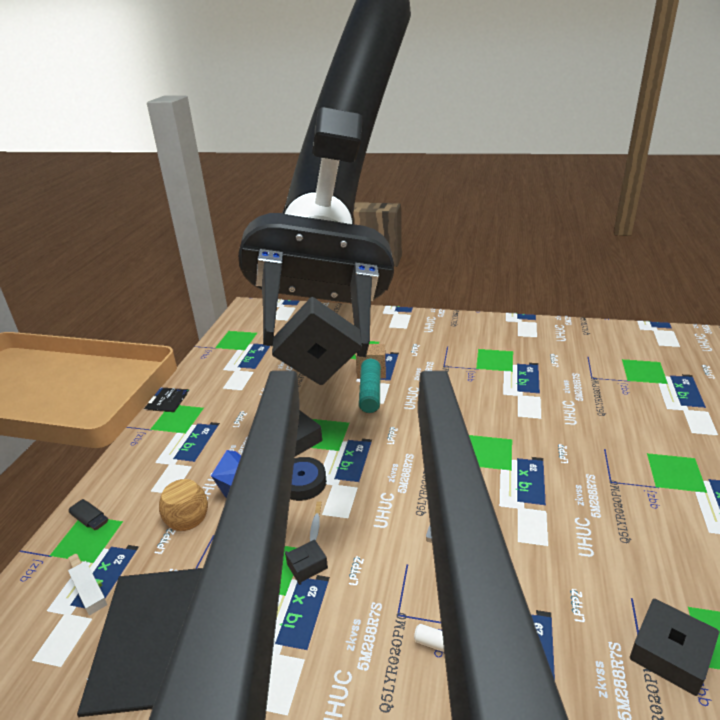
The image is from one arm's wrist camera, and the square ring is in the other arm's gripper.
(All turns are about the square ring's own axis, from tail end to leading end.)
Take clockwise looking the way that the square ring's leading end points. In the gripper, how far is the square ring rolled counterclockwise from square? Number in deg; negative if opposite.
31

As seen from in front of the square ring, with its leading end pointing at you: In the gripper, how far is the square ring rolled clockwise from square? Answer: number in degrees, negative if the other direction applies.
31

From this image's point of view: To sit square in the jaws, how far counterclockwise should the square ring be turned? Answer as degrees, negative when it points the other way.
31
